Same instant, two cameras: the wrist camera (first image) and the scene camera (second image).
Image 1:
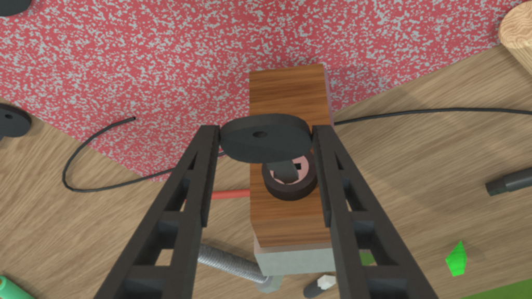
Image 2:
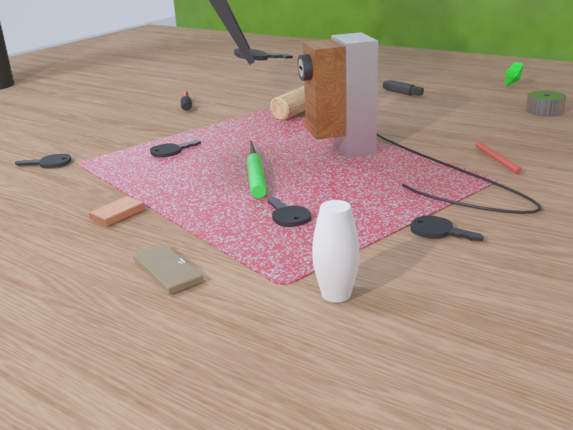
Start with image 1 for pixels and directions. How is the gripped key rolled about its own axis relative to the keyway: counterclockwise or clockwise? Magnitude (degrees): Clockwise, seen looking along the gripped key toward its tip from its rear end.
clockwise, 1°

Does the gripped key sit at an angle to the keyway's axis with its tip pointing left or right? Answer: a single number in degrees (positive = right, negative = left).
+6

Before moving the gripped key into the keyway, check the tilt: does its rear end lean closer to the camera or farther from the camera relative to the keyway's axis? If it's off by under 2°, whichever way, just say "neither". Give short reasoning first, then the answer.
If it were straight, the gripped key would be seen about 31° from end-on
It's seen about 22° from end-on
Its rear end leans 31 - 22 = 9° closer to the camera, so its tip points farther from the camera
Final answer: closer

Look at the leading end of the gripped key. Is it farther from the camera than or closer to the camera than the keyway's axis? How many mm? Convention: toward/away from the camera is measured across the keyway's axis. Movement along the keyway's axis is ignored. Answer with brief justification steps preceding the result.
Image 1: tip at [288, 180], keyway at [289, 167]
Image 2: tip at [292, 56], keyway at [300, 67]
Let g be the gap along the axis, d the offset away from image 1's camera, and s the offset to the right in image 1
s ≈ -1.2 mm
In image 1 it looks -4.4 mm out along the axis: 0.53 g + 0.85 d + 0.01 s = -4.4
In image 2 it looks 5.9 mm out along the axis: 0.97 g + 0.03 d + 0.25 s = 5.9
Solving: g = 6.7 mm, d = -9.3 mm
Final answer: closer, 9.3 mm
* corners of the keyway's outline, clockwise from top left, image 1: [277, 165], [300, 162], [301, 169], [277, 172]
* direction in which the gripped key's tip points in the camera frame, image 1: [0.23, 0.39, 0.89]
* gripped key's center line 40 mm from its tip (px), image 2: [243, 53]
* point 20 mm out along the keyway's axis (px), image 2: [276, 70]
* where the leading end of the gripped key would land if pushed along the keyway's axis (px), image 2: [300, 55]
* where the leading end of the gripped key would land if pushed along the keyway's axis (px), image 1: [290, 190]

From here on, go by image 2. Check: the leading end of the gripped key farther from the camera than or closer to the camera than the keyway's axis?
closer
